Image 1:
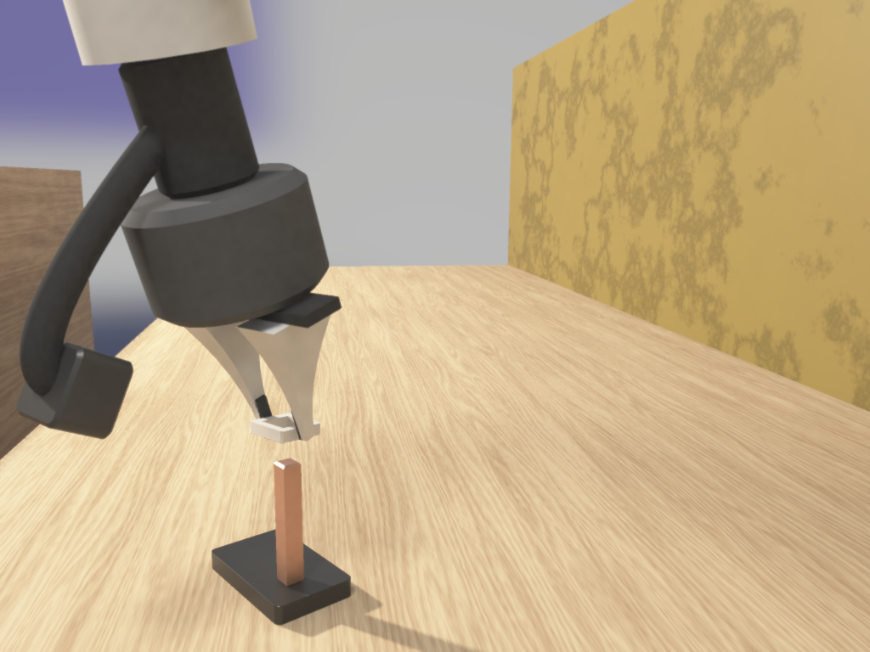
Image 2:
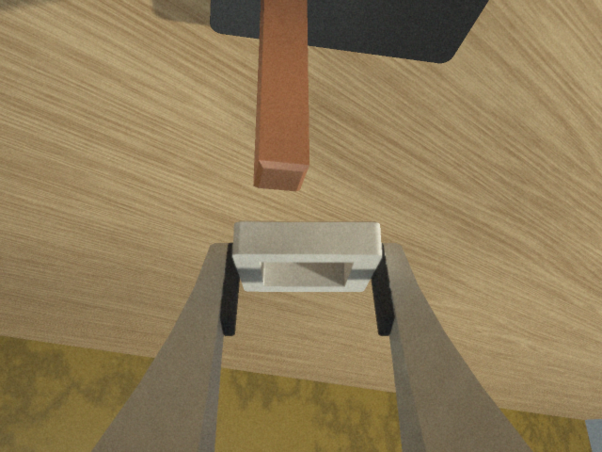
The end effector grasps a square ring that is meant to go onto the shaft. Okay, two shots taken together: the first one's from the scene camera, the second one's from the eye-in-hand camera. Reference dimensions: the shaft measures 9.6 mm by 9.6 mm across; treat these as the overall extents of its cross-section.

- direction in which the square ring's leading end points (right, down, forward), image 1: [-0.05, 0.99, 0.13]
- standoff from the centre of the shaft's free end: 12.3 mm
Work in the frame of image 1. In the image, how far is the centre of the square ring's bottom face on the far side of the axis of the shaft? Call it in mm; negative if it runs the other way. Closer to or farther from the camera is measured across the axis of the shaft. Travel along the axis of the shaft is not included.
5.7
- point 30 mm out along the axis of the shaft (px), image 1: (285, 401)
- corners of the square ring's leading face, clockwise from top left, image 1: (248, 432), (288, 424), (321, 434), (281, 444)
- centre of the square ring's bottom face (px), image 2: (305, 245)
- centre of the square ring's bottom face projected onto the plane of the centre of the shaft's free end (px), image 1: (285, 457)
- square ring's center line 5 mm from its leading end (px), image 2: (305, 270)
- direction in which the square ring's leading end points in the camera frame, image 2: [0.00, -0.93, 0.37]
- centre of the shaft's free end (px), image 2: (280, 180)
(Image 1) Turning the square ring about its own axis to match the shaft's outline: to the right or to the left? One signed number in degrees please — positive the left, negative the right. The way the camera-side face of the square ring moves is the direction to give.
10
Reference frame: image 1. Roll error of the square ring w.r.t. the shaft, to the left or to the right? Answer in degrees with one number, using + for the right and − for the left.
10
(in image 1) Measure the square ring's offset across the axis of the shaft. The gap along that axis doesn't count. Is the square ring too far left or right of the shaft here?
left
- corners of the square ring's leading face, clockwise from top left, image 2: (233, 220), (381, 220), (362, 264), (245, 264)
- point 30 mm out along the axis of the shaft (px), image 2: (278, 334)
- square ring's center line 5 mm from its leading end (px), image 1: (285, 423)
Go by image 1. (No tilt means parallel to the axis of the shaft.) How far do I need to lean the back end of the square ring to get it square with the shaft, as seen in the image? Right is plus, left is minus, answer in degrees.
-3°
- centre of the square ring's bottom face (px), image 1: (285, 433)
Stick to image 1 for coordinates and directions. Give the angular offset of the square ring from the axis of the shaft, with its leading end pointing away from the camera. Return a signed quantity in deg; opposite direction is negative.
-2
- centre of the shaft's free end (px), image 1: (287, 461)
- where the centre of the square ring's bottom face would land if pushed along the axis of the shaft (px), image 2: (304, 188)
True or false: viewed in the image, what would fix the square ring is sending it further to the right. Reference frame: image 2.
False
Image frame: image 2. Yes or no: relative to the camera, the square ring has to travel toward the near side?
Yes
